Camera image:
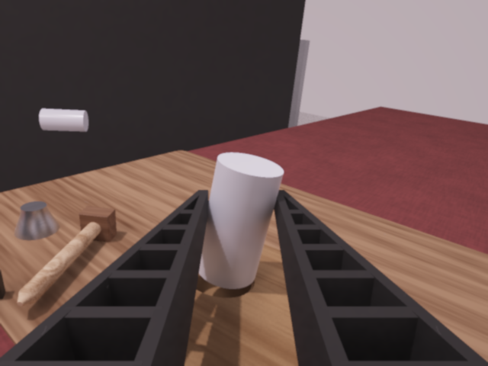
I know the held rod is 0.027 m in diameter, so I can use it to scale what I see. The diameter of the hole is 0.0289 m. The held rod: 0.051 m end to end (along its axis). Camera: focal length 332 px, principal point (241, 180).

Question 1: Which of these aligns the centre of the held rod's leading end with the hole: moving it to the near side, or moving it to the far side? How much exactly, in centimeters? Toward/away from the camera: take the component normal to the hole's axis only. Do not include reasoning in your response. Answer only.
near side, 0.31 cm

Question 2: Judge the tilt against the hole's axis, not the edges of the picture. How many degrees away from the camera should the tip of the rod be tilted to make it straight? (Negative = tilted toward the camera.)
-6°

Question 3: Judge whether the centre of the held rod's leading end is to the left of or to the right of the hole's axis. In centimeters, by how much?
right, 0.20 cm
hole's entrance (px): (220, 276)
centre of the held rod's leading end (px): (226, 268)
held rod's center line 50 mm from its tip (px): (250, 165)
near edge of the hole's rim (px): (216, 295)
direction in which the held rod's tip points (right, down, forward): [-0.21, 0.92, 0.34]
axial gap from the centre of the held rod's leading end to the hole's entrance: 0.27 cm
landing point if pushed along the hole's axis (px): (225, 274)
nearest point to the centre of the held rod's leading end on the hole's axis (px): (221, 271)
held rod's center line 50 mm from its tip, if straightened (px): (244, 161)
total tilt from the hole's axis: 7 deg
